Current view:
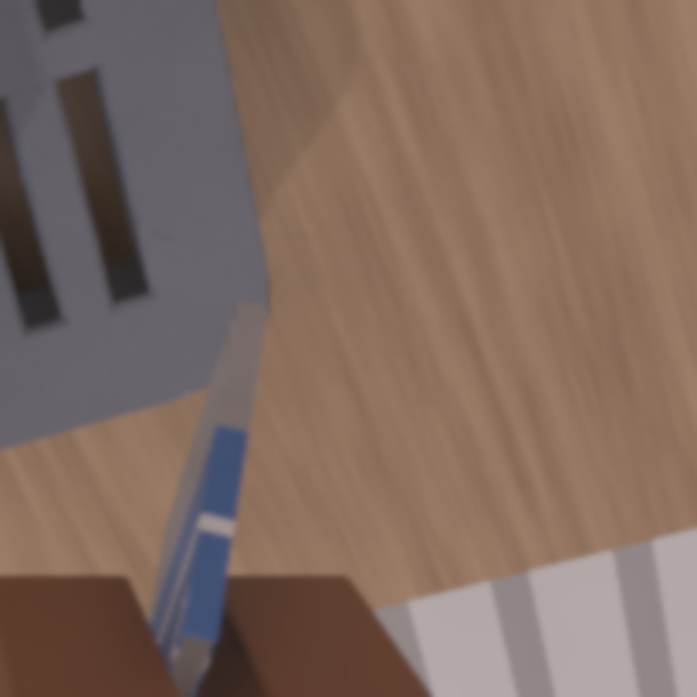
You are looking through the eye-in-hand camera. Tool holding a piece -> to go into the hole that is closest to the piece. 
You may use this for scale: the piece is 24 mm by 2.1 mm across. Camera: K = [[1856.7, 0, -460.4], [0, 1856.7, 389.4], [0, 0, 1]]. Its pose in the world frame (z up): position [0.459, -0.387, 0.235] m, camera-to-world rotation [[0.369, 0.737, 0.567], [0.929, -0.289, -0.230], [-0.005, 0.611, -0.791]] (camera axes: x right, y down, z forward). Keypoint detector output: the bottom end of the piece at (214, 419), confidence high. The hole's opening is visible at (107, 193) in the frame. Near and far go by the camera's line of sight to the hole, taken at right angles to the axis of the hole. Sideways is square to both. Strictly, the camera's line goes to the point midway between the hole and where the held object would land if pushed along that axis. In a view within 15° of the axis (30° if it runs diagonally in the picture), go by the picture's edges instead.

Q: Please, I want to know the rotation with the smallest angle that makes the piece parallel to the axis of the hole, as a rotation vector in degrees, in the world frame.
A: [-22, 1, 0]
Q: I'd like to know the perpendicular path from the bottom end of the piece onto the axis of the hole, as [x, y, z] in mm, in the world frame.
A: [-0.4, -0.5, 0.0]
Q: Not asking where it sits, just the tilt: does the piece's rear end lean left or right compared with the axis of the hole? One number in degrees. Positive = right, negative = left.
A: -21.3
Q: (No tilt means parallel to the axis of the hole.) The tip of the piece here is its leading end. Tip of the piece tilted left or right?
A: Right
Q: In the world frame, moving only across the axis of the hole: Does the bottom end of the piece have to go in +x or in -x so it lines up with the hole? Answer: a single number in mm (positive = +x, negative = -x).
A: 0
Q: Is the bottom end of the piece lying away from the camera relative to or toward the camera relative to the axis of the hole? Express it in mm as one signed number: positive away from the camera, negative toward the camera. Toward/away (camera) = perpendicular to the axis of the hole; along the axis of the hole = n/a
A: 0
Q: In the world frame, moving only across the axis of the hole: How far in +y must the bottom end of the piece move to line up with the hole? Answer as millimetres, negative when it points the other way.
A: 0
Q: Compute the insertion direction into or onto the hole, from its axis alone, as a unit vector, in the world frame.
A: [0.00, 0.00, -1.00]
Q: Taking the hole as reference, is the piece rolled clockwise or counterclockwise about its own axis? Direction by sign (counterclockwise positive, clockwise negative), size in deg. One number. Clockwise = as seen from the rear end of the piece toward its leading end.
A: -21.7
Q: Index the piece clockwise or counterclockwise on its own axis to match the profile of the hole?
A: Counterclockwise
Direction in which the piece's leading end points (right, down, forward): [0.36, -0.66, 0.66]
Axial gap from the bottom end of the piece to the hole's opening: 32 mm
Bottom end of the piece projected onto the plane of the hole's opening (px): (113, 195)
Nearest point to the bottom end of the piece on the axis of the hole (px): (207, 417)
